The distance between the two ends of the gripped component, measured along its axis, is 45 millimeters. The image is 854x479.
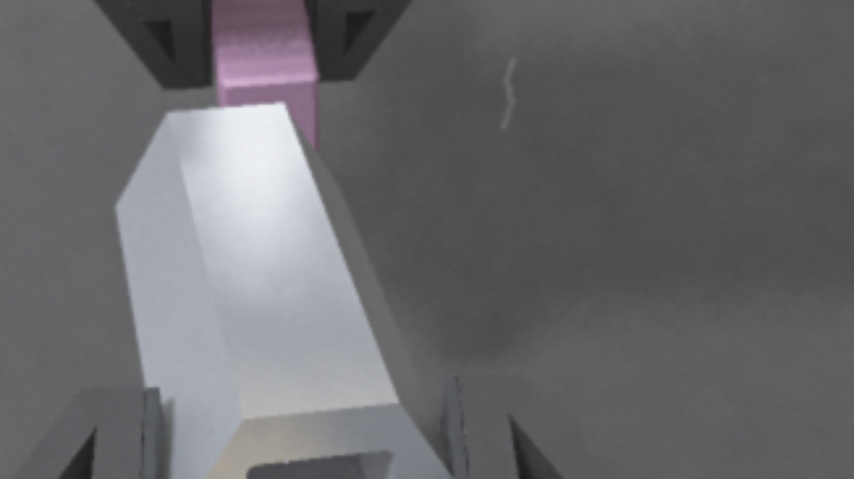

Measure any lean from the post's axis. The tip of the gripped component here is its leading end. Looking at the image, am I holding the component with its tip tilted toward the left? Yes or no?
Yes
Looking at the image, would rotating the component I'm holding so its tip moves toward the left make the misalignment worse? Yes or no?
Yes
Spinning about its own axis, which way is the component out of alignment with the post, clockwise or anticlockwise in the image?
It's out clockwise.
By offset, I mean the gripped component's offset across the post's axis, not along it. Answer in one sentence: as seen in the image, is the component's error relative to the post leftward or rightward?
Its error is leftward.
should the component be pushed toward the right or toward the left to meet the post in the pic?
toward the right
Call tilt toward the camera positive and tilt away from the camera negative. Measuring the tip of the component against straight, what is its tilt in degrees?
-7°
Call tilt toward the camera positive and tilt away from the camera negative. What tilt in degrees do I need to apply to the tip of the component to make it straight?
+7°
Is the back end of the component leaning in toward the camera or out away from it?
toward
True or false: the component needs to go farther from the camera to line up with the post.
True
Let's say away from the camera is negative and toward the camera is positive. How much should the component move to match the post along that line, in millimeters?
-2.9 mm
